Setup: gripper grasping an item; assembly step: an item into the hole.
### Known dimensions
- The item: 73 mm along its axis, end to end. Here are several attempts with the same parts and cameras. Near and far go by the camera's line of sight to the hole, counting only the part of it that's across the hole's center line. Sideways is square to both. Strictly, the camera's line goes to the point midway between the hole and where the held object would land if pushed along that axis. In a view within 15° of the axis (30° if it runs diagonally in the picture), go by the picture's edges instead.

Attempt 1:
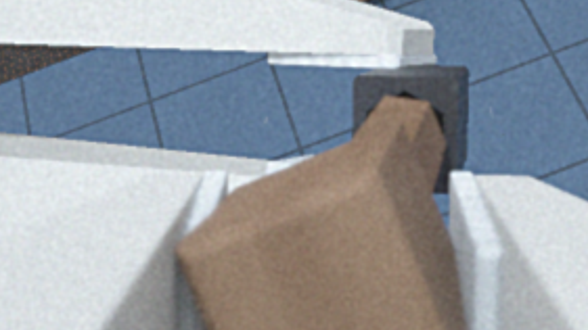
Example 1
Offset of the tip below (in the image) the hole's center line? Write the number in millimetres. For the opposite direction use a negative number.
0.0
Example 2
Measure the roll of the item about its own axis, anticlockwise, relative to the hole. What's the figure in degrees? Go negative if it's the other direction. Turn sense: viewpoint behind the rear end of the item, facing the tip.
+23
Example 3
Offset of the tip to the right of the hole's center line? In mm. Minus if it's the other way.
-0.1

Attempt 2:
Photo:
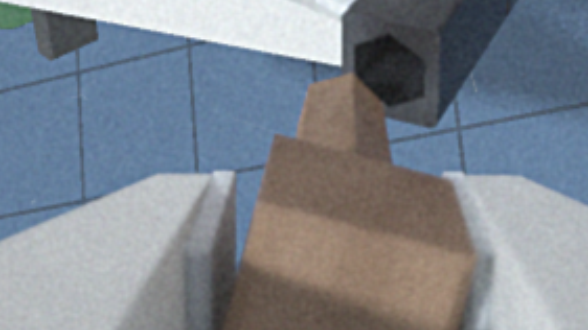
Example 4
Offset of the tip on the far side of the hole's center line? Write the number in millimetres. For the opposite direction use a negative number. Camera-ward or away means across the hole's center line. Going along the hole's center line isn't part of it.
+3.8
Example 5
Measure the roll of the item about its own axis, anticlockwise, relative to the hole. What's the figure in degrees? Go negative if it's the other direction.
-11
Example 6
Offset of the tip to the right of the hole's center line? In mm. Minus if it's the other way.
-1.6

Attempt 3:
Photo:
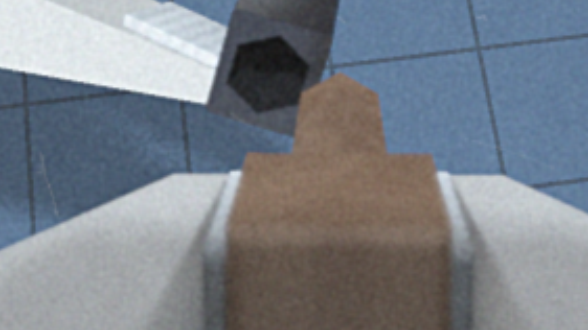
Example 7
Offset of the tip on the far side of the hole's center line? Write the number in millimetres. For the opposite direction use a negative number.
+0.9
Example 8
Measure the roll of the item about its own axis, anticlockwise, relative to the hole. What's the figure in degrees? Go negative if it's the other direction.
+17
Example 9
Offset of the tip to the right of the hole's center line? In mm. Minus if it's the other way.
+10.2

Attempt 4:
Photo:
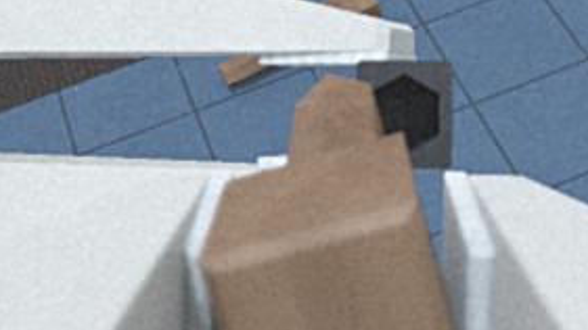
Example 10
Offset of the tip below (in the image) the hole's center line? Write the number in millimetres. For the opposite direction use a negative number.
0.0
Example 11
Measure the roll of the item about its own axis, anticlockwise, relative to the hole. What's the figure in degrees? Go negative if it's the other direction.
+16
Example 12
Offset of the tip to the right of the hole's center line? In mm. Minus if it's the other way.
-8.2

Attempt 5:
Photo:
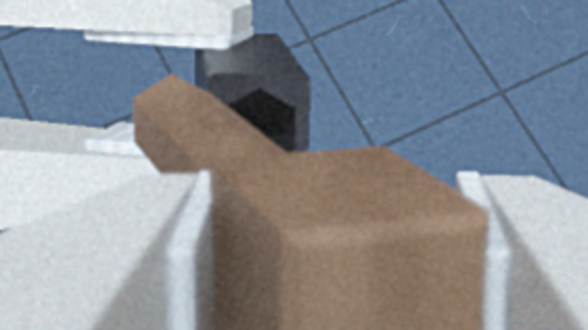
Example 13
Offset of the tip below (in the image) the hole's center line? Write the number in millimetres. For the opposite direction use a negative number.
-3.7
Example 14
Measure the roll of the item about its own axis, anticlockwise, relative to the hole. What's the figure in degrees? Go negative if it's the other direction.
+1
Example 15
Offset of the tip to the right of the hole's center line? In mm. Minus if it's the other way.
-11.4
